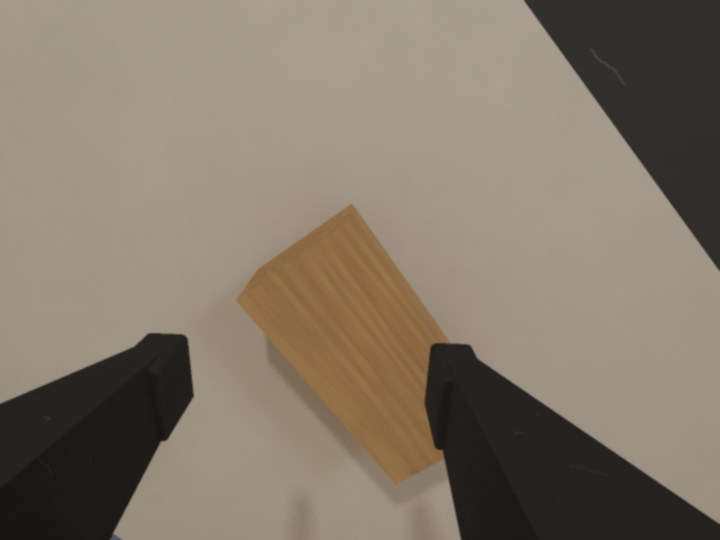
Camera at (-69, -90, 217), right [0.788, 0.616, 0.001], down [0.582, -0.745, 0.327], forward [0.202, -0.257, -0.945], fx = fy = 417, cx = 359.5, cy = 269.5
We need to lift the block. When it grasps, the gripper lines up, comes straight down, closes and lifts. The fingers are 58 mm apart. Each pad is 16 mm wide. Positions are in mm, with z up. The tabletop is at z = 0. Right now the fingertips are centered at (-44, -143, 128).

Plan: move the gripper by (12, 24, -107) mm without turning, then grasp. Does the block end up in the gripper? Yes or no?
No
